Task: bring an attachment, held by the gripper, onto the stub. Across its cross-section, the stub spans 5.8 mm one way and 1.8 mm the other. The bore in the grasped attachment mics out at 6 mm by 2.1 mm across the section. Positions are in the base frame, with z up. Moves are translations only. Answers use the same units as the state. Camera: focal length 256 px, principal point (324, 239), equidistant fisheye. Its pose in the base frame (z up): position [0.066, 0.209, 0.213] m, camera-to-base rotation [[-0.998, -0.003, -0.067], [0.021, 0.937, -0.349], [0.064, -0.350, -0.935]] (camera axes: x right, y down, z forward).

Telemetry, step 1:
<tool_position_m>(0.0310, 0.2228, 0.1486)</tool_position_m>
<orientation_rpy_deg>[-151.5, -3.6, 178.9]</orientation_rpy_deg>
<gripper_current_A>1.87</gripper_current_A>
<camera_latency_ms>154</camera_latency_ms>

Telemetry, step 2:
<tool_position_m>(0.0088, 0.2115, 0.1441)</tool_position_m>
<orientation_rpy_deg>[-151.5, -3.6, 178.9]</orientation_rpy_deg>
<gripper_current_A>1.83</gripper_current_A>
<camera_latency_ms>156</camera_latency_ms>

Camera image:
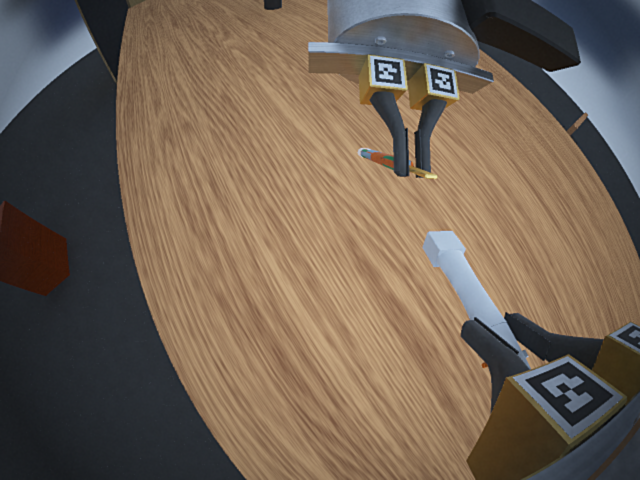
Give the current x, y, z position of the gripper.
(0.0088, 0.2115, 0.1441)

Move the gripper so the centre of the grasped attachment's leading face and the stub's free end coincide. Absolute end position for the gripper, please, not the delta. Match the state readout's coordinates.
(0.0153, 0.1918, 0.1607)

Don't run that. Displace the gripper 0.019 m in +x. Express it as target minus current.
(0.0190, 0.0000, 0.0000)

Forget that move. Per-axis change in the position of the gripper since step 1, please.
(-0.0222, -0.0113, -0.0045)
